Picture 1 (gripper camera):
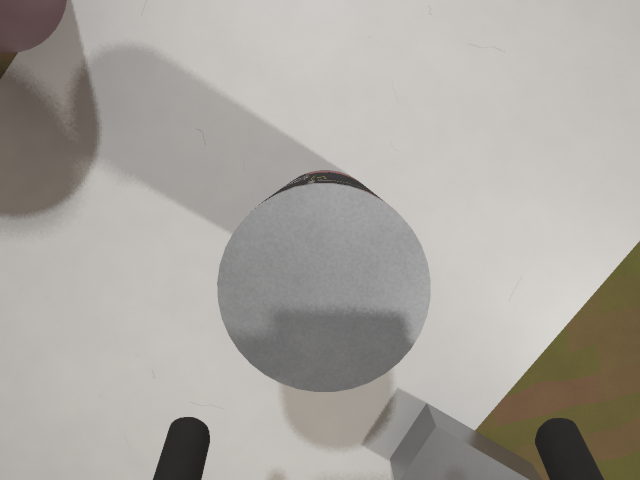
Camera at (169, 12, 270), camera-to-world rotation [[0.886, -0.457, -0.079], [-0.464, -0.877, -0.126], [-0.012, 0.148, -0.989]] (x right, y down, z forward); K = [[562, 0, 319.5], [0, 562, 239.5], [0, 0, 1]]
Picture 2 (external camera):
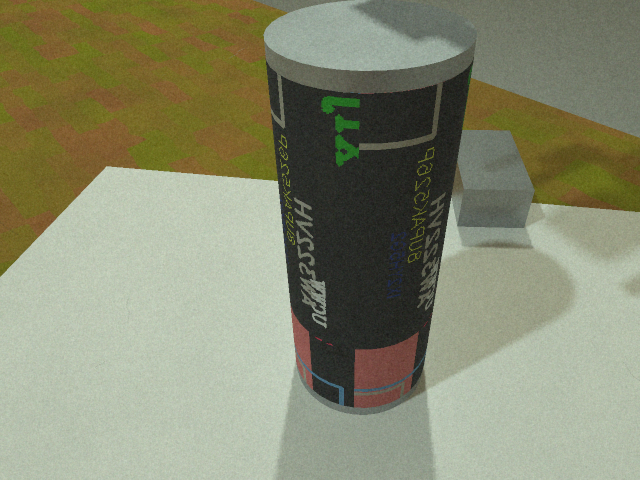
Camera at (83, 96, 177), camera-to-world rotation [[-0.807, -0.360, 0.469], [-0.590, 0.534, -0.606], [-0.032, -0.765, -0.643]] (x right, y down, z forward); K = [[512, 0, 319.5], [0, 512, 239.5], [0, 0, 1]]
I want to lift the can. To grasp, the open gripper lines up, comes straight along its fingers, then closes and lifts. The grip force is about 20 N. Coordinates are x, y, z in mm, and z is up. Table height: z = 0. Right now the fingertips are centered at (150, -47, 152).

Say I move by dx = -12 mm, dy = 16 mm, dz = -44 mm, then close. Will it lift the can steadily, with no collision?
No

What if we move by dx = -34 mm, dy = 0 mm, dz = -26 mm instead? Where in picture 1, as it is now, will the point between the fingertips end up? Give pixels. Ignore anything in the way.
(254, 436)

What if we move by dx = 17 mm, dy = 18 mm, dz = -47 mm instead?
(382, 278)
